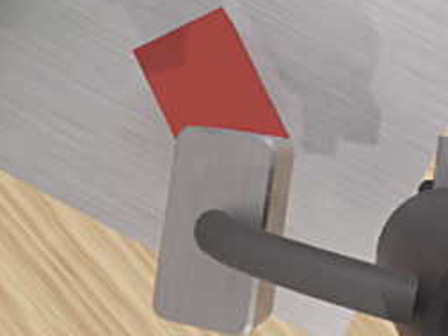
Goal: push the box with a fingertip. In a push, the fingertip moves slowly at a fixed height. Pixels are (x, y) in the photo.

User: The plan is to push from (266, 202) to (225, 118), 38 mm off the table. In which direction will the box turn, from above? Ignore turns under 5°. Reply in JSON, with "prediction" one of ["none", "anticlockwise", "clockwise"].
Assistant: {"prediction": "none"}

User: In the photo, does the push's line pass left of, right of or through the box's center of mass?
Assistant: Through it

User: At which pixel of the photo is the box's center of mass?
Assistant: (216, 96)
